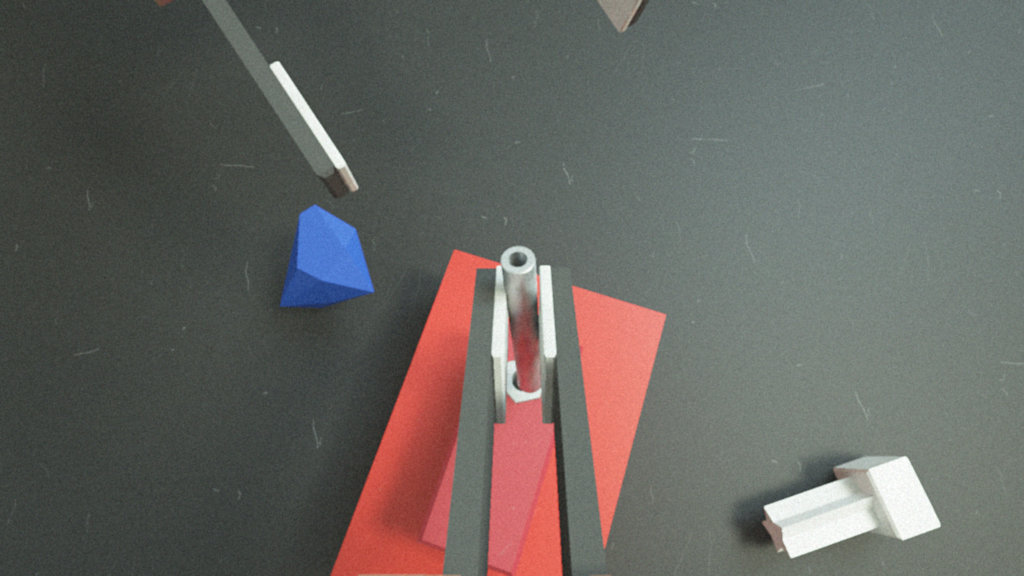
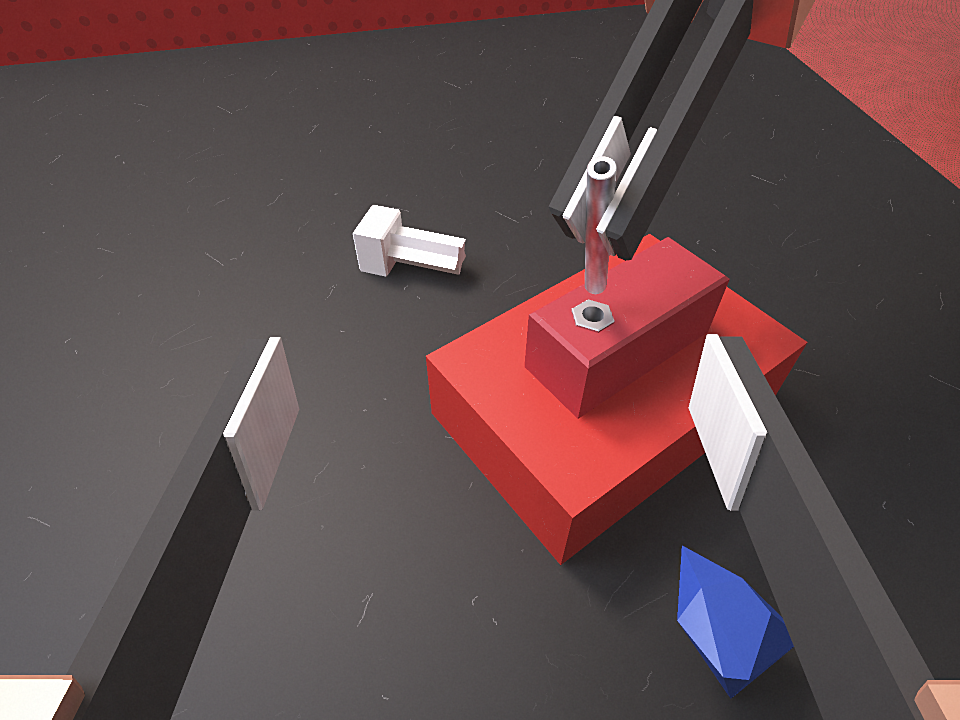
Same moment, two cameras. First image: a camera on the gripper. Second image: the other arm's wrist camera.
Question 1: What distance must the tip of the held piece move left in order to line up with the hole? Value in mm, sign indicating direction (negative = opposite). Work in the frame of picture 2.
-1

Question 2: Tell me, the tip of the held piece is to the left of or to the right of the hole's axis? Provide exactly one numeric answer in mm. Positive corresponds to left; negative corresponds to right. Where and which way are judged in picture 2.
+1

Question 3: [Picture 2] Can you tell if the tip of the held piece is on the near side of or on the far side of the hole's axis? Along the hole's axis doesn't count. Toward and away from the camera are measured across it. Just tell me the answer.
Far side

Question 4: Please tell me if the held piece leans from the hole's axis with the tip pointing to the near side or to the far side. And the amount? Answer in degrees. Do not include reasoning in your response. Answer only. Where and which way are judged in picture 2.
19 deg to the far side

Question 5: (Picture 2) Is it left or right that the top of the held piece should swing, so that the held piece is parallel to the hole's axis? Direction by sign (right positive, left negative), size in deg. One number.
+4
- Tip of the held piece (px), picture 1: (530, 381)
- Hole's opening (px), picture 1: (523, 379)
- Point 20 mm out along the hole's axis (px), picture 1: (523, 370)
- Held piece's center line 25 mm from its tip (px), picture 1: (525, 338)
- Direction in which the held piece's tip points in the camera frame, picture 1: [0.07, 0.57, 0.82]
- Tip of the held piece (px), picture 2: (595, 284)
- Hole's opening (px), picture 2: (593, 314)
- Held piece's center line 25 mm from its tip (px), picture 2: (597, 241)
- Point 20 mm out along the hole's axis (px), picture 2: (602, 269)
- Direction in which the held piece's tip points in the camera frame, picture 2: [0.14, 0.39, 0.91]
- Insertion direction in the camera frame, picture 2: [0.00, 0.64, 0.77]
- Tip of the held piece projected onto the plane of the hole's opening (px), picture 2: (591, 308)
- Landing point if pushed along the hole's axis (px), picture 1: (529, 386)

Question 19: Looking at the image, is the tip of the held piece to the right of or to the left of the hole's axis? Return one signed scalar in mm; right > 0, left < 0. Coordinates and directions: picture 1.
+2

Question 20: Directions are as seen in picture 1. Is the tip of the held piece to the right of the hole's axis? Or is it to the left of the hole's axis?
Right
